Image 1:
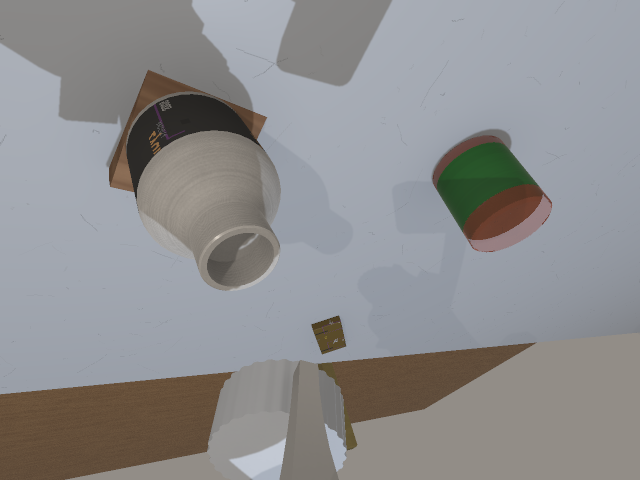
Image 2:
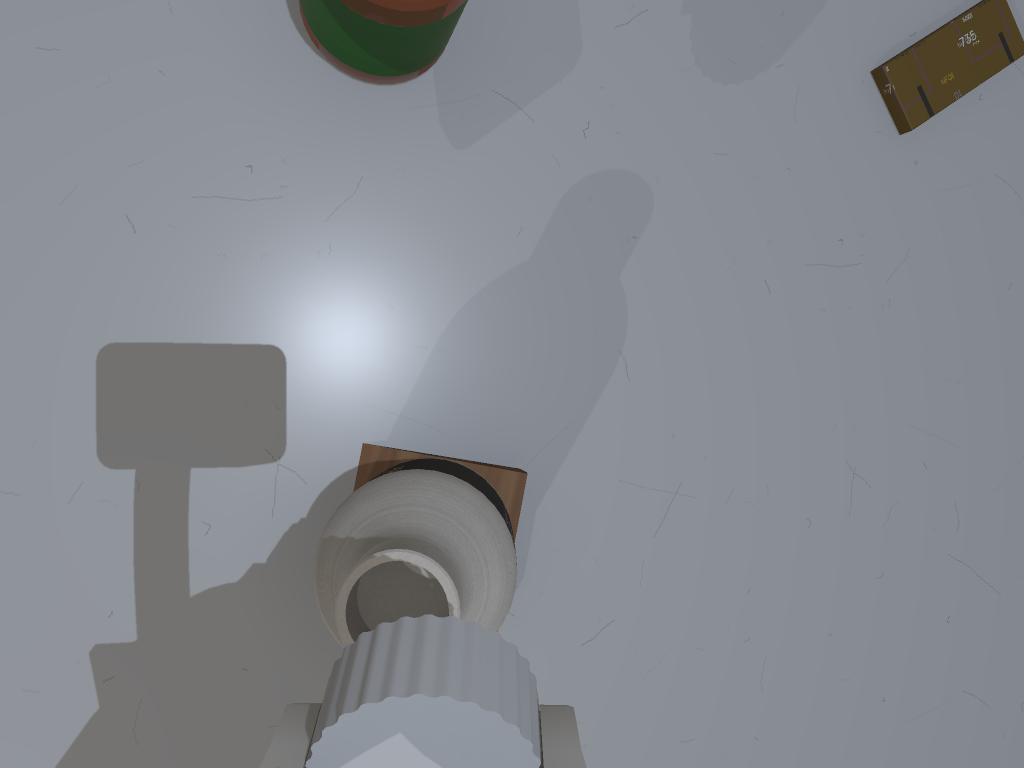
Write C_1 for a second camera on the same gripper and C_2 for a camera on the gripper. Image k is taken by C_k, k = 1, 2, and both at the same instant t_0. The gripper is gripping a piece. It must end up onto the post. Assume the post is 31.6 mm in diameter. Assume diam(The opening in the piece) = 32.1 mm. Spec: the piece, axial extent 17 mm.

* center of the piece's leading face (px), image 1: (281, 402)
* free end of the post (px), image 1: (241, 260)
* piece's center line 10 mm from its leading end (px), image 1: (279, 432)
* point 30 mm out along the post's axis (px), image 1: (268, 318)
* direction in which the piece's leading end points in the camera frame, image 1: [-0.01, -0.52, 0.85]
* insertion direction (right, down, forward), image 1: [-0.42, -0.59, 0.69]
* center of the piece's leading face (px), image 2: (433, 695)
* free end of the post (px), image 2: (397, 612)
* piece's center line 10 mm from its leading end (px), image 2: (428, 743)
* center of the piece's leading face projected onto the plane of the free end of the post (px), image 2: (450, 611)
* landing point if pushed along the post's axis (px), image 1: (234, 287)

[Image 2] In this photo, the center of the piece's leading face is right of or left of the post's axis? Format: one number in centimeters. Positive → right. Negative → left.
1.26

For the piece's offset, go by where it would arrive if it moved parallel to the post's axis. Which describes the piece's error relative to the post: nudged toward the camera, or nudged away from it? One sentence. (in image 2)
It's nudged toward the camera.

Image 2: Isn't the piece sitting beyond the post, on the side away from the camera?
No

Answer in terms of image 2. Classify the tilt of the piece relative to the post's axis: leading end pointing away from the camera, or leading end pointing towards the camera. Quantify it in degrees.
25° towards

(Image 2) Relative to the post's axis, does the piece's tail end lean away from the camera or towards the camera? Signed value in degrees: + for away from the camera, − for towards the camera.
25

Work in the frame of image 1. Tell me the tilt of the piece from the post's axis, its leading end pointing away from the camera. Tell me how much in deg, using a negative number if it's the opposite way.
14

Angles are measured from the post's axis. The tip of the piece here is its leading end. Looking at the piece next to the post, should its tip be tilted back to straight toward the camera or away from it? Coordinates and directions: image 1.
Its tip should be tilted back toward the camera.
